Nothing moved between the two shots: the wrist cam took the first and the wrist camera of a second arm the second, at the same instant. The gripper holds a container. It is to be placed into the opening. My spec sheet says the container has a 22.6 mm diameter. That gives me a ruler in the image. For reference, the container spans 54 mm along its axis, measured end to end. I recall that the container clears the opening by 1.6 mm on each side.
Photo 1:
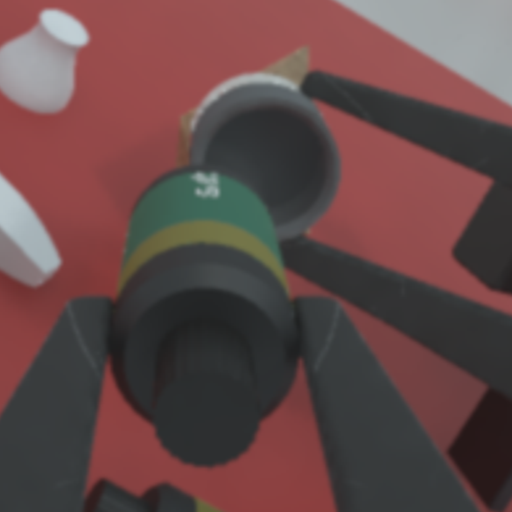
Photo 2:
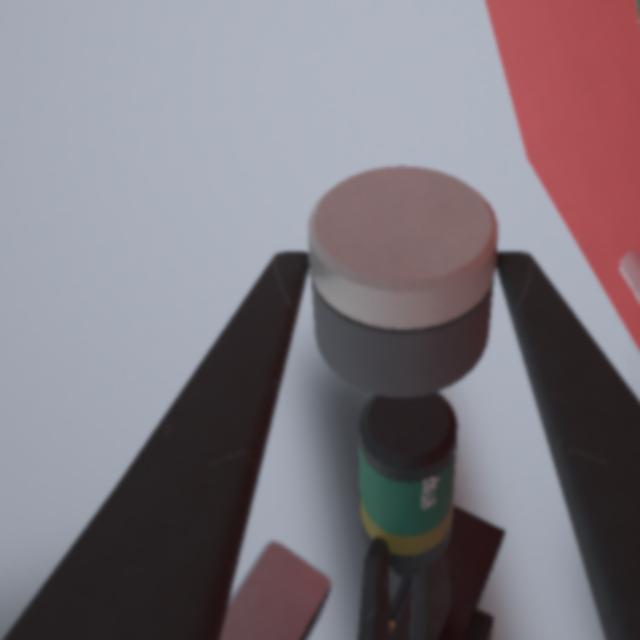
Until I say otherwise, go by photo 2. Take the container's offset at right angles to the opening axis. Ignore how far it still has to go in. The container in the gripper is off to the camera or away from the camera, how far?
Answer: Away from the camera, 15 mm.

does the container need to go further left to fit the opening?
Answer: yes

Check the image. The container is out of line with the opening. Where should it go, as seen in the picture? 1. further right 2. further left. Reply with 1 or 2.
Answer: 2
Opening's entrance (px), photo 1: [265, 171]
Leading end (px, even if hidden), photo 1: [200, 228]
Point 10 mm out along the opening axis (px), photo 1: [269, 186]
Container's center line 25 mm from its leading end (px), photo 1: [202, 297]
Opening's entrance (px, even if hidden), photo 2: [402, 322]
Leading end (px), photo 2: [408, 417]
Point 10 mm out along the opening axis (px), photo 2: [401, 361]
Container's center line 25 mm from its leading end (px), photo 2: [407, 485]
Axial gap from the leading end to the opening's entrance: 46 mm
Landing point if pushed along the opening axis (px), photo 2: [411, 265]
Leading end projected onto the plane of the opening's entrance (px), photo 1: [197, 147]

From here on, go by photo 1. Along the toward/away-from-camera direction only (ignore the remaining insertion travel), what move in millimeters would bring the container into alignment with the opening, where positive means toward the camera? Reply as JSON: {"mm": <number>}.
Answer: {"mm": -7}

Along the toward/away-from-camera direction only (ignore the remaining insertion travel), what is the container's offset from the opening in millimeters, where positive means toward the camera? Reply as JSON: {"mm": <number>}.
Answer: {"mm": 7}
